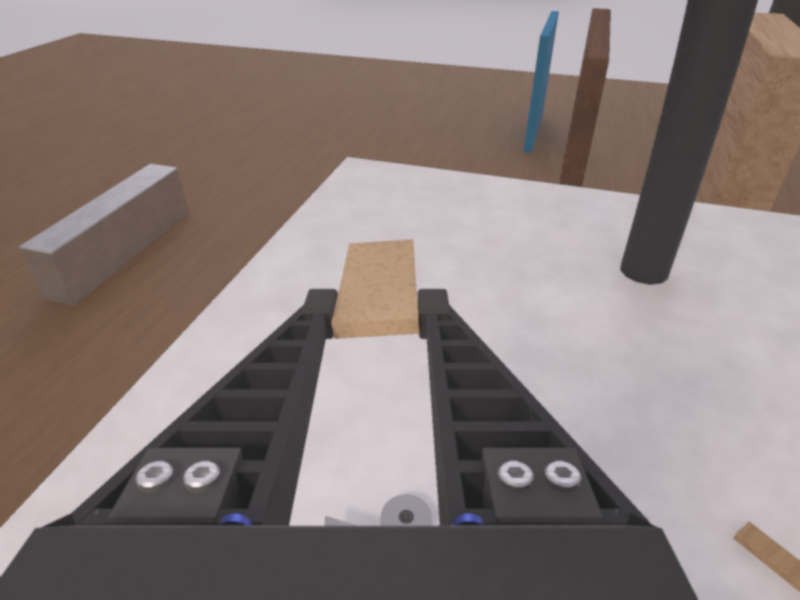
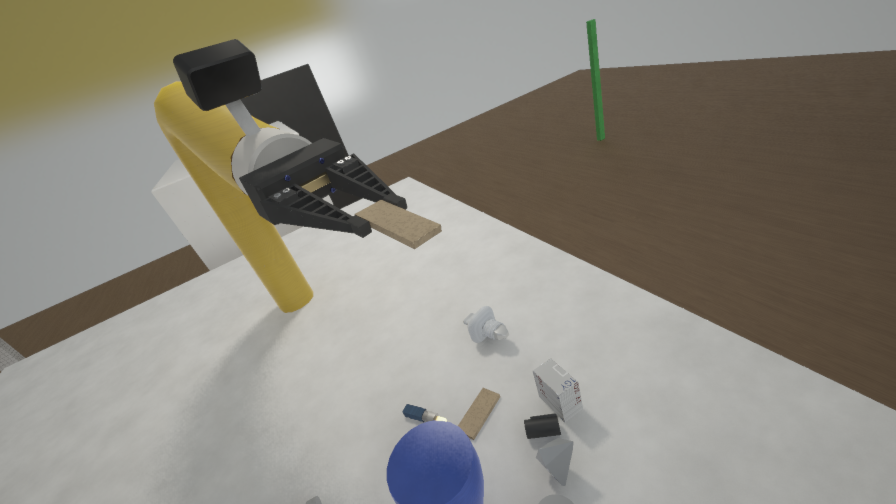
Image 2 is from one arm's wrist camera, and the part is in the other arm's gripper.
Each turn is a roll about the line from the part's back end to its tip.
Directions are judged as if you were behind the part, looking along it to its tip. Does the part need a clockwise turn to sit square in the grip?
yes

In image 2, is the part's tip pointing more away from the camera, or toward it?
toward

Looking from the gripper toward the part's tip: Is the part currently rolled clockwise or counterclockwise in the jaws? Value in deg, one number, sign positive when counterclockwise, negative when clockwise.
+4

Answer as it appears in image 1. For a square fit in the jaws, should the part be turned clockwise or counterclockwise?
clockwise

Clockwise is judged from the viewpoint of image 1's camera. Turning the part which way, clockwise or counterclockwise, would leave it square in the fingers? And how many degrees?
clockwise, 4°
